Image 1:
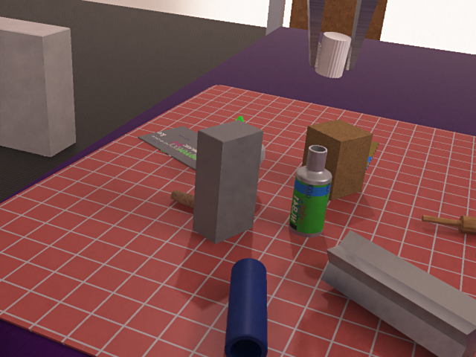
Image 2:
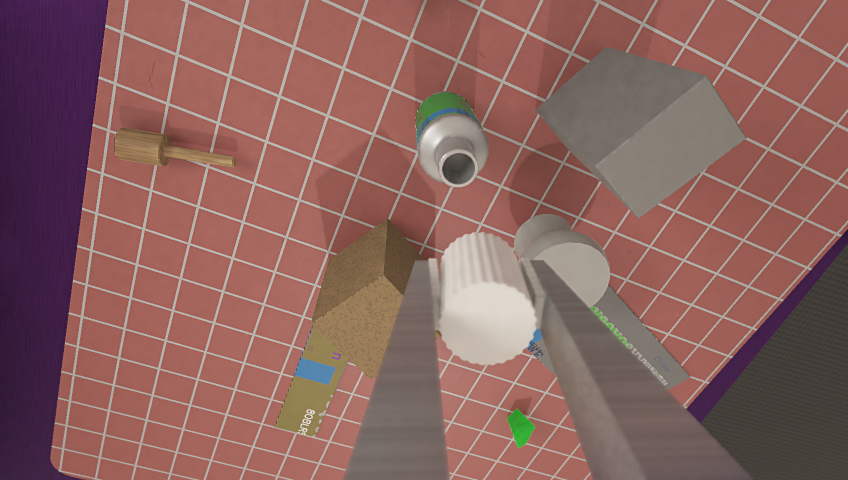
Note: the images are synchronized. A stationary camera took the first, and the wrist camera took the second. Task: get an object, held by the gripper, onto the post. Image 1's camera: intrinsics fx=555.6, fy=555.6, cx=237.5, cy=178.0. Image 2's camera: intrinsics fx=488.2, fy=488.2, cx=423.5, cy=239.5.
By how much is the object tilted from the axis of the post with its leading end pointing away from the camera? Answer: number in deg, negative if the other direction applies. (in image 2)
5.9

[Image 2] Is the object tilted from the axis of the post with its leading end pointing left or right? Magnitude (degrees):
2.4° right

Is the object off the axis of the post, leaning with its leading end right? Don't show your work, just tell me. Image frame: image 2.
Yes

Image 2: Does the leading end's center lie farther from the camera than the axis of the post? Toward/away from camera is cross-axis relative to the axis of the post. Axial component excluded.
Yes

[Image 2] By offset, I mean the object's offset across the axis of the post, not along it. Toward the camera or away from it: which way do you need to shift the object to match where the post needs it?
Toward

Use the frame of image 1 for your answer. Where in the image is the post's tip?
(318, 148)

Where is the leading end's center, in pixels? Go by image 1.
(328, 72)

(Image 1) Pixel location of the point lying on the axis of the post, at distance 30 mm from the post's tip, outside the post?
(323, 115)

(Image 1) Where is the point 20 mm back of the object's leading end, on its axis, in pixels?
(334, 49)

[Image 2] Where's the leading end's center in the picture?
(478, 268)

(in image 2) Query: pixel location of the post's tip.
(458, 168)

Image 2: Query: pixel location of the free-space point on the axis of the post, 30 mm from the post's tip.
(467, 197)

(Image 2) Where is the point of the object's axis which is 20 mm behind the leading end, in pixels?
(484, 302)

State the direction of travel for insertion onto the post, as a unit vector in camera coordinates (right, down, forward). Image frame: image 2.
[-0.03, -0.46, 0.89]

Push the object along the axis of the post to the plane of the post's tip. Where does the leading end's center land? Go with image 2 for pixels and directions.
(457, 187)

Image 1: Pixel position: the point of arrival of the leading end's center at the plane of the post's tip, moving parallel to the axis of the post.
(317, 145)

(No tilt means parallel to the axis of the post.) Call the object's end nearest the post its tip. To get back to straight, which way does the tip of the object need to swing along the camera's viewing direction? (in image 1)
Toward the camera

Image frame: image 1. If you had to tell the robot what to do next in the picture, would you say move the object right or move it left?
I'd say move it right.
